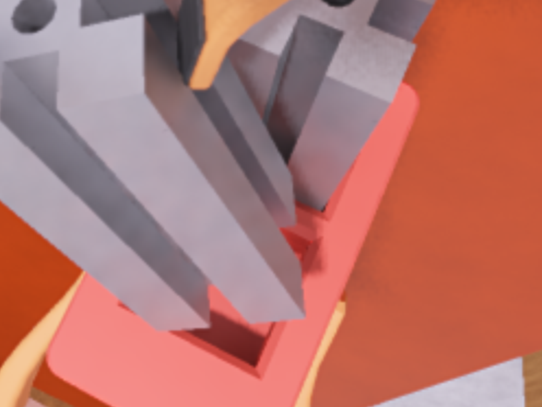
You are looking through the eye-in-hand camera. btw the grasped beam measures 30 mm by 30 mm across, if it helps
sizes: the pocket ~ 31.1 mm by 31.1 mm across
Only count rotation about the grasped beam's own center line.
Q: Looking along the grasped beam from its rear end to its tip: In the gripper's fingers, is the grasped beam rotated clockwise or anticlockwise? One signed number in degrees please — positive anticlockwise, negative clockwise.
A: -3.0
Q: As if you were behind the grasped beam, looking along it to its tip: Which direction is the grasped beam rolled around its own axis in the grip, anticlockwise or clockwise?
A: clockwise
